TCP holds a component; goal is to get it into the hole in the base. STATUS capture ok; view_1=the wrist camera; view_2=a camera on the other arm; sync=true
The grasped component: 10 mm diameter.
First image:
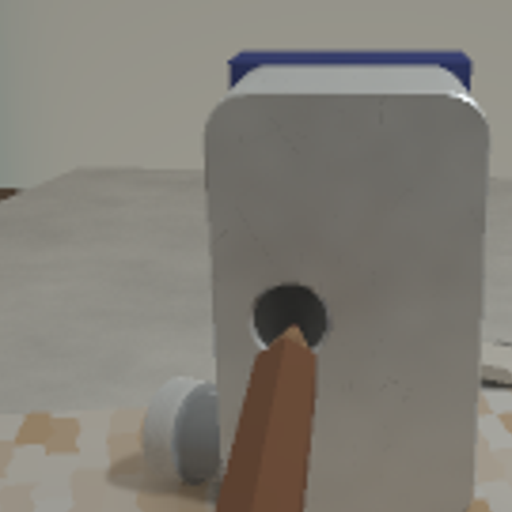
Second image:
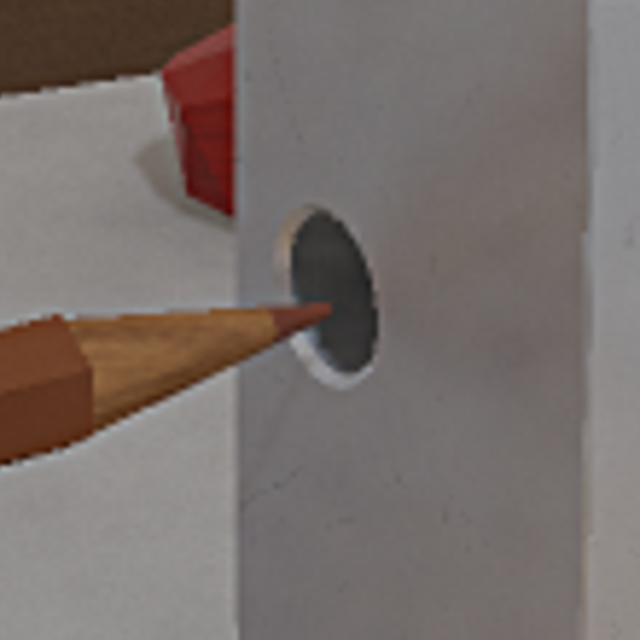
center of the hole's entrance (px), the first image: (290, 321)
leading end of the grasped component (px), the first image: (294, 326)
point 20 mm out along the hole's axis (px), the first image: (282, 359)
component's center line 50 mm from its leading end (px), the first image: (273, 441)
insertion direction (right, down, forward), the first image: [0.00, -0.43, 0.90]
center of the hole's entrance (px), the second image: (324, 296)
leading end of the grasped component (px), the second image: (328, 310)
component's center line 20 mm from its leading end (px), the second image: (88, 374)
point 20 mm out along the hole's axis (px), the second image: (84, 359)
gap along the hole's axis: 0.2 mm
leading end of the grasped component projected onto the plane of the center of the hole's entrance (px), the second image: (330, 309)
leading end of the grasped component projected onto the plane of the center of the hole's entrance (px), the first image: (294, 325)
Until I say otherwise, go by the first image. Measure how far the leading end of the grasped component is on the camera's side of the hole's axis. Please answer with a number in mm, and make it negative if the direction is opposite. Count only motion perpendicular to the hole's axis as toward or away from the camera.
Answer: -0.6
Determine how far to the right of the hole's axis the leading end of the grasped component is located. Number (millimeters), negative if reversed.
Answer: 0.9
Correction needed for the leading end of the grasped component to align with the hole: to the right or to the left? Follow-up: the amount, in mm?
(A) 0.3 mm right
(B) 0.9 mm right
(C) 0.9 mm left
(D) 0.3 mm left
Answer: C
